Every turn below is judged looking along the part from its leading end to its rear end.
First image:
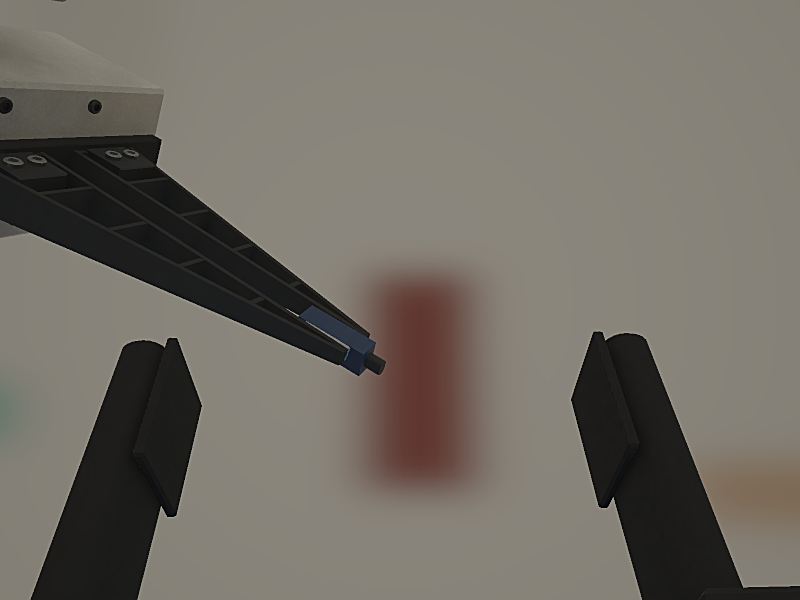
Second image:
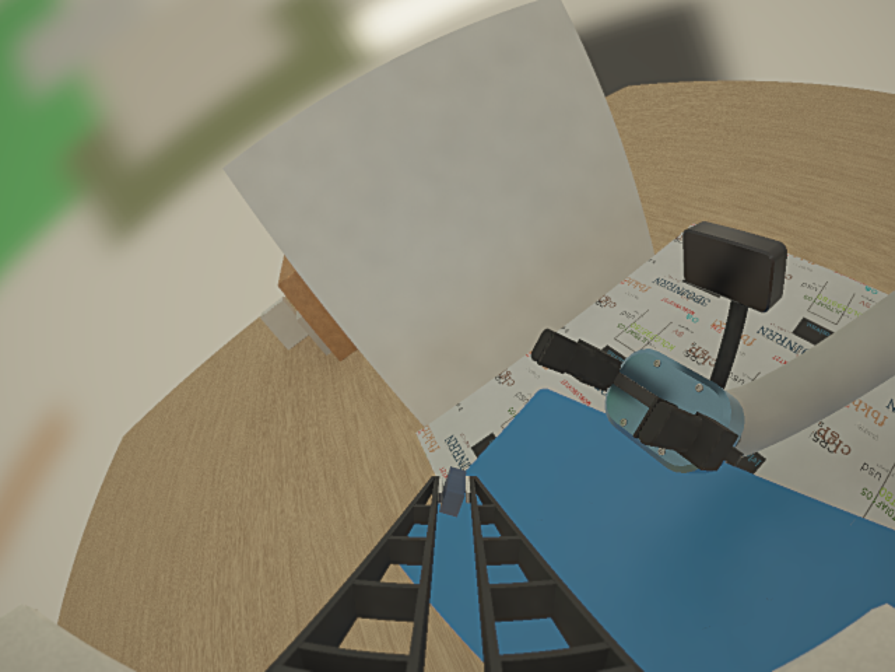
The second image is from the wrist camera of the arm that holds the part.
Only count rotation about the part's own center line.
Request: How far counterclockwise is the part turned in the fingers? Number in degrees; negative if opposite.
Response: 17

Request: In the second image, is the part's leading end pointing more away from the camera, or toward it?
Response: Away
